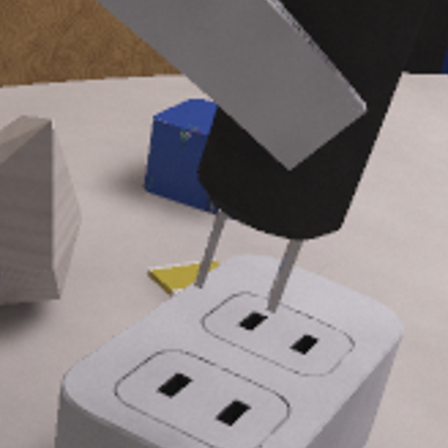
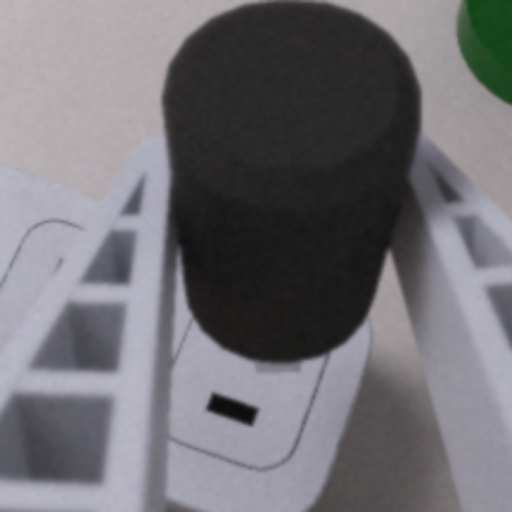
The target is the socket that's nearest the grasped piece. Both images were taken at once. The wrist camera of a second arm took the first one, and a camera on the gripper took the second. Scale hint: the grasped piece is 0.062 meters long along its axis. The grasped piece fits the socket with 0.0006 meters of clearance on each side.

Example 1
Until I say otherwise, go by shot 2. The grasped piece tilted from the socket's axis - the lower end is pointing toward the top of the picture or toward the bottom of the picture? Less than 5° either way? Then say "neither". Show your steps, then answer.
Lower end at (275, 328)
50 mm back along its center line: (289, 148)
If it were straight, that would be at (293, 205)
The difference has a component of 59.0 px toward the top of the picture
At about 9.07 px/mm, that's 59.0 / 9.07 = 6.5 mm
Its rear end leans asin(6.5 / 50) = 7° that way, so its lower end points toward the bottom of the picture
=> Down

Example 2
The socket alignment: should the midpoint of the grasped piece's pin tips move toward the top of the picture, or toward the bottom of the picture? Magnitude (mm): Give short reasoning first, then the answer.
Lower end at (275, 328), socket at (245, 375)
Gap along the axis ≈ 25.3 mm
Pushed straight in, it lands at (270, 364)
Its miss has a component of 11.3 px toward the top of the picture
Scale that way ≈ 5.63 px/mm
Offset = 11.3 / 5.63 = 2.0 mm
=> 2.0 mm down

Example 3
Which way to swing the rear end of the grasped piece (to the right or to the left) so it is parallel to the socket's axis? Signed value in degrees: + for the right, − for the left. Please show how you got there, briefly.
Lower end at (275, 328)
50 mm back along its center line: (289, 148)
If it were straight, that would be at (293, 205)
The difference has a component of 2.6 px to the left
At about 9.99 px/mm, that's 2.6 / 9.99 = 0.3 mm
Its rear end leans asin(0.3 / 50) = 0° that way
=> 0

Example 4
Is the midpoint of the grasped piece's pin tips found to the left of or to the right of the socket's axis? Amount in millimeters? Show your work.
Lower end at (275, 328), socket at (245, 375)
Gap along the axis ≈ 25.3 mm
Pushed straight in, it lands at (270, 364)
Its miss has a component of 24.7 px to the right
Scale that way ≈ 6.0 px/mm
Offset = 24.7 / 6.0 = 4.1 mm
=> 4.1 mm right

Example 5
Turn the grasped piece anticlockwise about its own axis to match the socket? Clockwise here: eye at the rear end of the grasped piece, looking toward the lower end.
No

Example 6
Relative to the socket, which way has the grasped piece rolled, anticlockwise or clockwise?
Anticlockwise
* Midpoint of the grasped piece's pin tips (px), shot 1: (235, 292)
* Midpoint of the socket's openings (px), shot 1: (203, 398)
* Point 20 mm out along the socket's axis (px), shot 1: (222, 305)
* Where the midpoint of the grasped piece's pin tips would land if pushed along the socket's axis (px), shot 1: (210, 413)

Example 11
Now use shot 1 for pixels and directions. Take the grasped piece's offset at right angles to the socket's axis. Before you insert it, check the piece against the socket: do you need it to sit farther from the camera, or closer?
Farther
